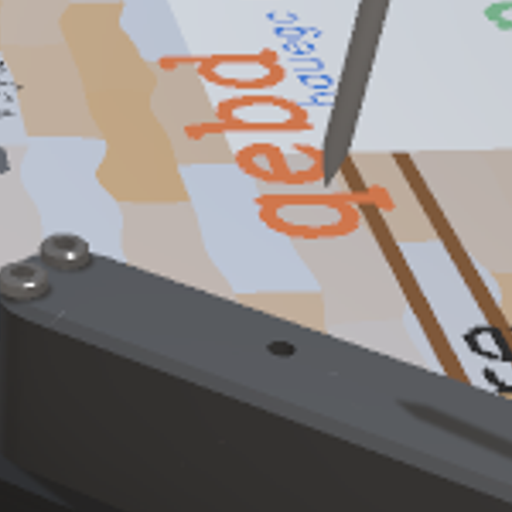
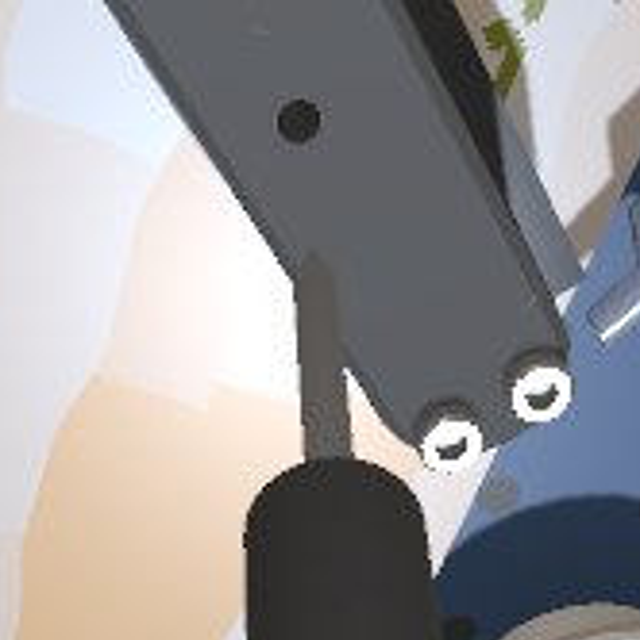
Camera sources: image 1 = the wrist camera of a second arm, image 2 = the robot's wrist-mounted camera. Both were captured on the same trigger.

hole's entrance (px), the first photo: (281, 348)
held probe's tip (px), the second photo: (312, 250)

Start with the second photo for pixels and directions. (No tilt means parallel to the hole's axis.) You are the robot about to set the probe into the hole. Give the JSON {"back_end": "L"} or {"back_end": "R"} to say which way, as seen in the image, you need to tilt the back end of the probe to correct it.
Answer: {"back_end": "R"}
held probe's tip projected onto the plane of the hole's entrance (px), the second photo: (268, 113)
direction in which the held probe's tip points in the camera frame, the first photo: [-0.14, 0.80, 0.59]
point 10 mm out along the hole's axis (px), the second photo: (319, 180)
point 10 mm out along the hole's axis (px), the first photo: (290, 278)
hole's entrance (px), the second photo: (299, 122)

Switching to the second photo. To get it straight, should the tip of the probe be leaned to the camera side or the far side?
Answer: Lean it 3° to the camera side.

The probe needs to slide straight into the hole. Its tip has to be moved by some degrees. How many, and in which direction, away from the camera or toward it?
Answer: 3 degrees, toward the camera.
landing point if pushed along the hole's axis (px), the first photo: (303, 348)
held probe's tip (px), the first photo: (325, 186)

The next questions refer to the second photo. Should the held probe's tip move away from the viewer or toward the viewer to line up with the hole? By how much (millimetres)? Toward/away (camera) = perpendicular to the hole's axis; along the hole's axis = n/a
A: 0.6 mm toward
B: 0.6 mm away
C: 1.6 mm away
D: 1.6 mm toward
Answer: C

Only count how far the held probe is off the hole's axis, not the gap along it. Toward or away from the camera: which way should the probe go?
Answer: Away from the camera
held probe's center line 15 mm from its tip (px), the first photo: (358, 64)
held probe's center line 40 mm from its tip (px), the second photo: (339, 585)
